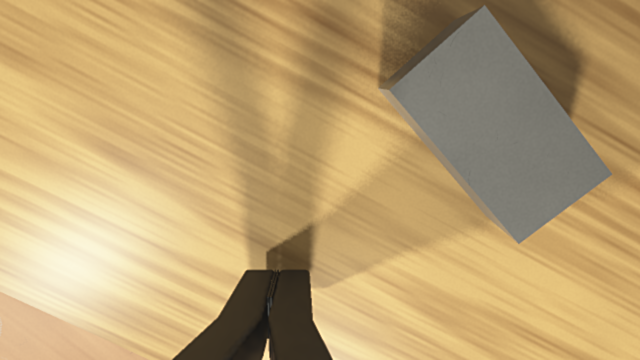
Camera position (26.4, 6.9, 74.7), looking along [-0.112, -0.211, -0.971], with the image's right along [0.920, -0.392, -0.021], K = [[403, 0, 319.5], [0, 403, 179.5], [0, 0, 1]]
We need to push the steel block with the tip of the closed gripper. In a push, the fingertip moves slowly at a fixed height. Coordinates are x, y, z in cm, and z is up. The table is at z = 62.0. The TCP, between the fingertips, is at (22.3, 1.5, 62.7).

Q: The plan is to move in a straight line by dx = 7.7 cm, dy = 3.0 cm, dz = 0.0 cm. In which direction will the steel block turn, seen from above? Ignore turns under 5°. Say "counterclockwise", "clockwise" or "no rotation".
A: clockwise
